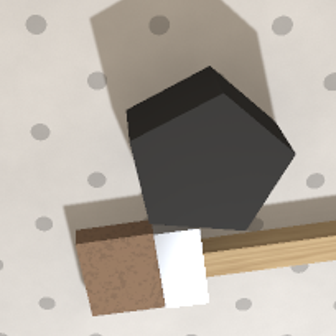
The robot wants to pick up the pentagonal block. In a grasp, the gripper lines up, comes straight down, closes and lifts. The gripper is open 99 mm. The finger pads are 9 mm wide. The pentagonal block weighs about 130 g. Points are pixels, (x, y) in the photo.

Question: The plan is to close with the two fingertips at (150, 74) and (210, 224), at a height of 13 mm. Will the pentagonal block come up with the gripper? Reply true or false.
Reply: true
